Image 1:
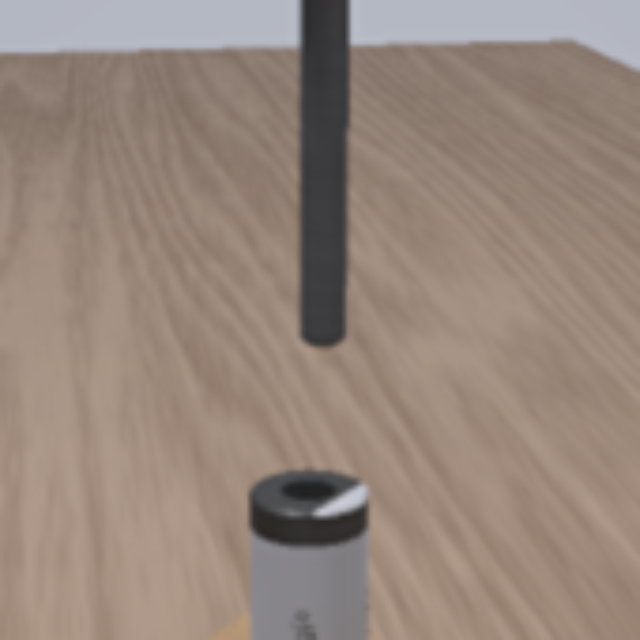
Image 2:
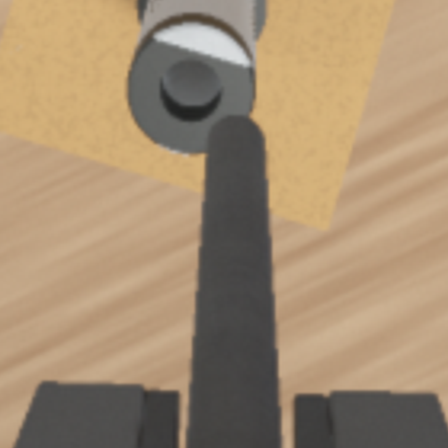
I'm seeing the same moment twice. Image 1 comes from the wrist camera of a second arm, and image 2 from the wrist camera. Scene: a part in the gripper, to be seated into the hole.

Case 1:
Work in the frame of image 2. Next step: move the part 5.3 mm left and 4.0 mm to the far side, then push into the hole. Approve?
Yes. It's already straight, so go ahead.

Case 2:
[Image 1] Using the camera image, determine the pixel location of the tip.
(322, 342)

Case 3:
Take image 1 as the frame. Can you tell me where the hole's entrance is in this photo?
(308, 490)

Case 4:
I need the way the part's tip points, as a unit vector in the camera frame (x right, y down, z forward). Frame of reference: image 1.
[-0.01, 0.95, 0.30]

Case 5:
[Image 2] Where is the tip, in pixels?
(236, 140)

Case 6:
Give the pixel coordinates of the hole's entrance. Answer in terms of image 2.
(190, 90)

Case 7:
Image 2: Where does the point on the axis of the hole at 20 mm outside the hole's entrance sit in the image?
(180, 168)

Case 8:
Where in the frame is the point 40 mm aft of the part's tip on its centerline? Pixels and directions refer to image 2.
(234, 413)

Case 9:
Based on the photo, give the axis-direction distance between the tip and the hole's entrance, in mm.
21.8 mm

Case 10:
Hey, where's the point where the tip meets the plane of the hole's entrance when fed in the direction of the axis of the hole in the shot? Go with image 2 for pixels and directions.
(238, 60)

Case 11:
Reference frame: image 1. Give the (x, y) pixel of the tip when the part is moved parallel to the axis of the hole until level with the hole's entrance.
(323, 509)
